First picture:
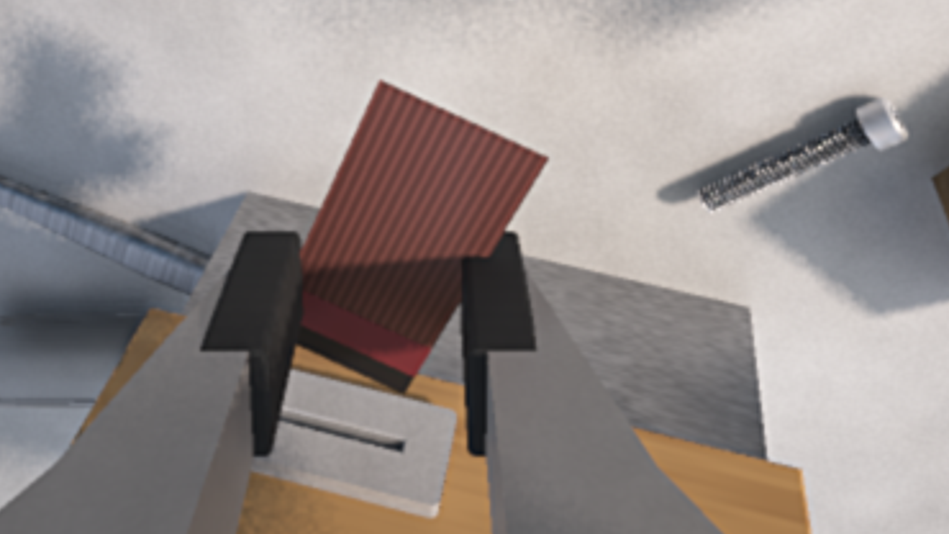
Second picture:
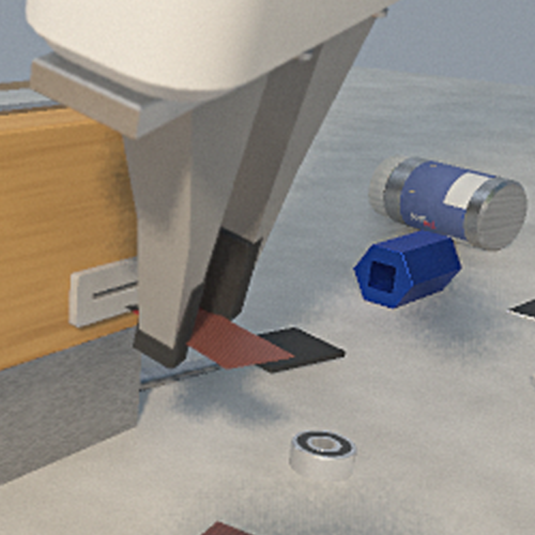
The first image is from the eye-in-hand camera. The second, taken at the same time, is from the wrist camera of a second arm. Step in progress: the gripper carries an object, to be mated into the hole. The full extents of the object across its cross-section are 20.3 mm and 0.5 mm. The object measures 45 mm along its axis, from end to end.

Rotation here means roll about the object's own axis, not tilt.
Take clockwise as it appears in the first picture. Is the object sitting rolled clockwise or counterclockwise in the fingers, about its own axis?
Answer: clockwise
